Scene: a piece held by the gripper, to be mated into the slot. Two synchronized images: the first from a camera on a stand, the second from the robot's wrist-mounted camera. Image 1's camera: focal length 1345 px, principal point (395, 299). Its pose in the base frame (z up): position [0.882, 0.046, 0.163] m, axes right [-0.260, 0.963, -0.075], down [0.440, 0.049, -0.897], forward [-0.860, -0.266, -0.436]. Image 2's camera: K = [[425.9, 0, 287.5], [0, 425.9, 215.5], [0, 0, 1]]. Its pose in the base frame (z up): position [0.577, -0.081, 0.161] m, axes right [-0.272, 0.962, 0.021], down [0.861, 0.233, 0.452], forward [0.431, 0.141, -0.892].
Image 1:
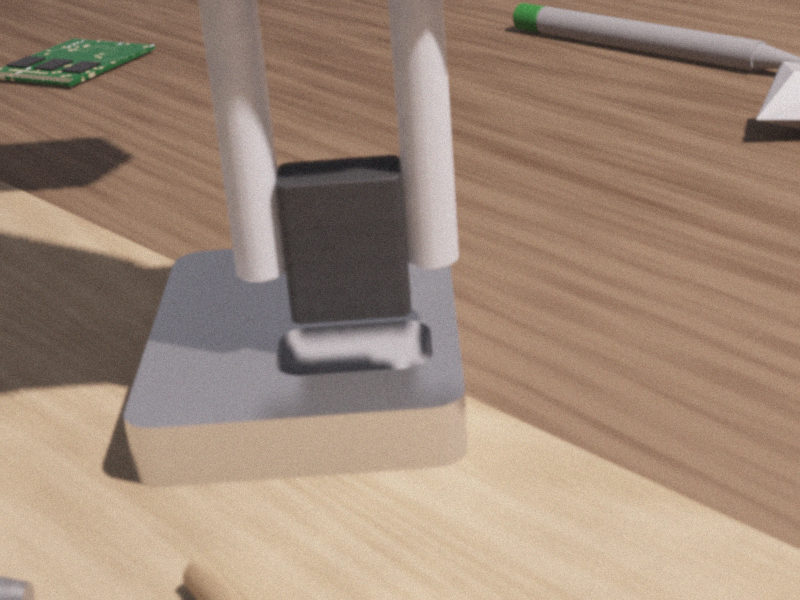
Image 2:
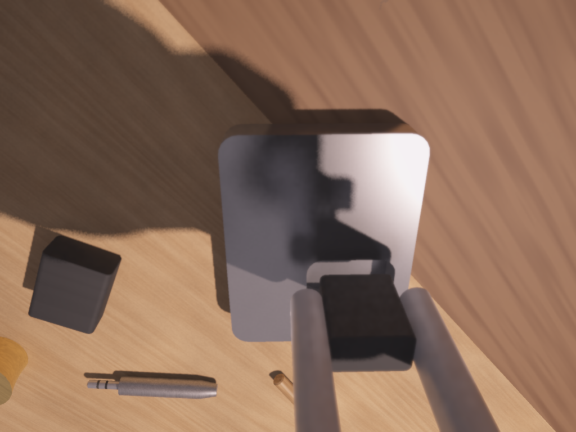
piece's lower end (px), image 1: (351, 306)
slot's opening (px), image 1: (354, 347)
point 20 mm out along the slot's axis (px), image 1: (345, 256)
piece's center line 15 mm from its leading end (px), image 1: (345, 237)
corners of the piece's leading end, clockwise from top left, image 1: (294, 296), (410, 287), (412, 316), (290, 325)
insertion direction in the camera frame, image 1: [0.08, 0.90, 0.44]
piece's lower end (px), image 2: (354, 290)
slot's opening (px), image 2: (350, 284)
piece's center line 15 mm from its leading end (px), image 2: (362, 320)
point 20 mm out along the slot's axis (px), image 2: (359, 322)
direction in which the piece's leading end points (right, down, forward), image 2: [-0.02, -0.45, 0.89]
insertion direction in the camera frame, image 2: [-0.02, -0.45, 0.89]
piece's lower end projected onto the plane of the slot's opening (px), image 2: (351, 277)
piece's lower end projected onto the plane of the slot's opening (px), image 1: (355, 339)

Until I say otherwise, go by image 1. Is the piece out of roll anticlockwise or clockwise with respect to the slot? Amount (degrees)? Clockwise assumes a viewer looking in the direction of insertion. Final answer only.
0 degrees

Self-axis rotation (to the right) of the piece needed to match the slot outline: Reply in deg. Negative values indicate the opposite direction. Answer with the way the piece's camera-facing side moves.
0

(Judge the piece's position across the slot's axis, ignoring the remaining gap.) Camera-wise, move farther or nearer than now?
Nearer

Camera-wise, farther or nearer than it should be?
Farther

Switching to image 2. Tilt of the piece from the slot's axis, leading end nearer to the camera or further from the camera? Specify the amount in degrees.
0 degrees

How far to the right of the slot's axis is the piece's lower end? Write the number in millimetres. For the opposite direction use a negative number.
1.0

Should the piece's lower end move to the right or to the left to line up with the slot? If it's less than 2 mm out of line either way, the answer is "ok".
ok
